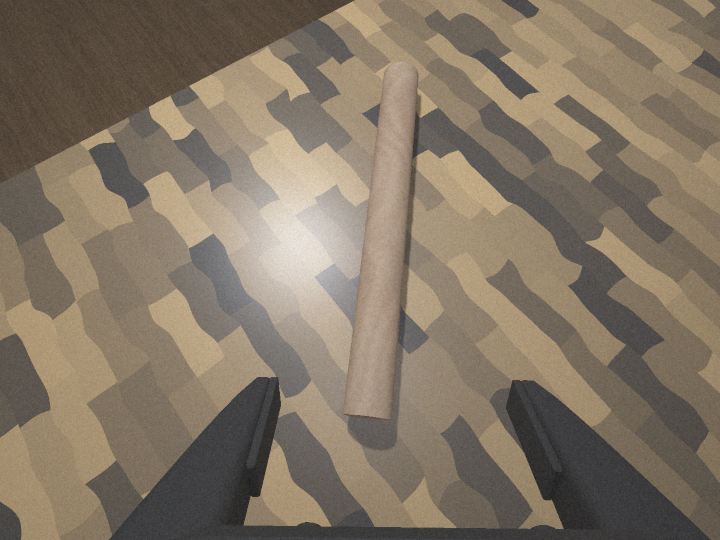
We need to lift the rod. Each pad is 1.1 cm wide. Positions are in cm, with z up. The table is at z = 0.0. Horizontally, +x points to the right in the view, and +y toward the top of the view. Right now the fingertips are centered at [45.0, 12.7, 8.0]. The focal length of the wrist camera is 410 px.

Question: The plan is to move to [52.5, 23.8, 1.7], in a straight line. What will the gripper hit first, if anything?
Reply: Nothing
